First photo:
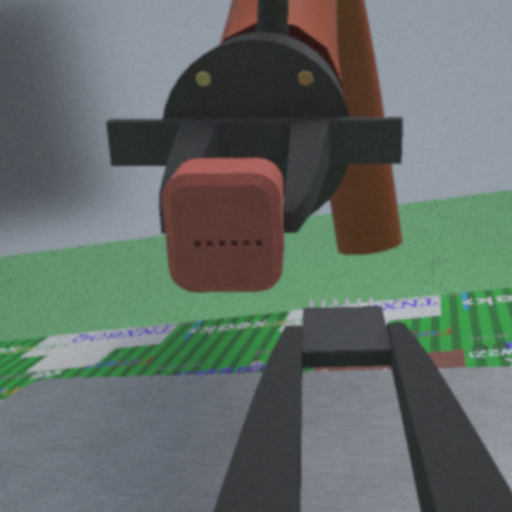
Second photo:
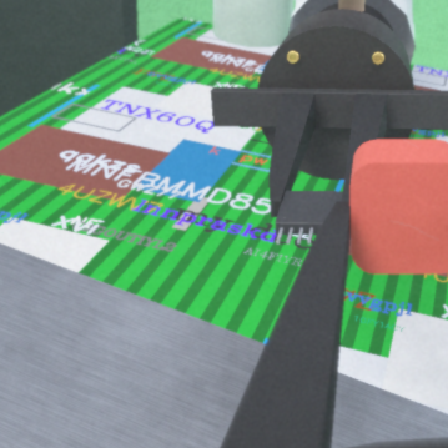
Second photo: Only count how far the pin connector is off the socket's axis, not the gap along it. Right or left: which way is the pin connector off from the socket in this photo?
It's off to the left.

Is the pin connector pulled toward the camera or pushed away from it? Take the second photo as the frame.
pushed

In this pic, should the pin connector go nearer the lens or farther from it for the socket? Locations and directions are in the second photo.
Nearer

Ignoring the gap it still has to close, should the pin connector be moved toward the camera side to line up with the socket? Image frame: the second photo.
Yes
